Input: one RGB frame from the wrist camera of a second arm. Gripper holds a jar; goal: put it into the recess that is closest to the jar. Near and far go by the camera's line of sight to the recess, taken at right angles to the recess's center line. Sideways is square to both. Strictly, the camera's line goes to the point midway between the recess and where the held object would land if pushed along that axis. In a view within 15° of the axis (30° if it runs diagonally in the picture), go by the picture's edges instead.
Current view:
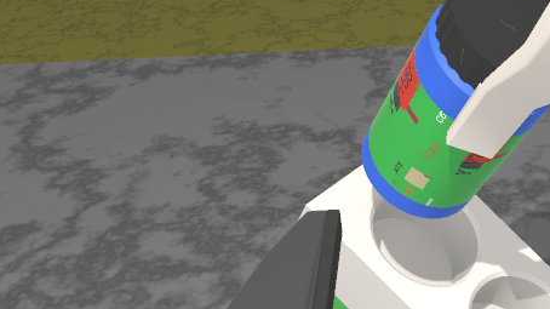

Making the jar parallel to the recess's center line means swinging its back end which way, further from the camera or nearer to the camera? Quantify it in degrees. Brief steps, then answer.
If it were straight, the jar would be seen about 43° from end-on
It's seen about 41° from end-on
Its back end leans 43 - 41 = 2° nearer to the camera, so its leading end points further from the camera
Answer: 2° further
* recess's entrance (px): (428, 231)
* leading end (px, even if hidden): (417, 168)
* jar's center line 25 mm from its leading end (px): (442, 132)
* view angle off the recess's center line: 39°
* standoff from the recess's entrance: 30.6 mm
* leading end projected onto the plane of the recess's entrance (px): (391, 207)
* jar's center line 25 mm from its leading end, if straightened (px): (442, 131)
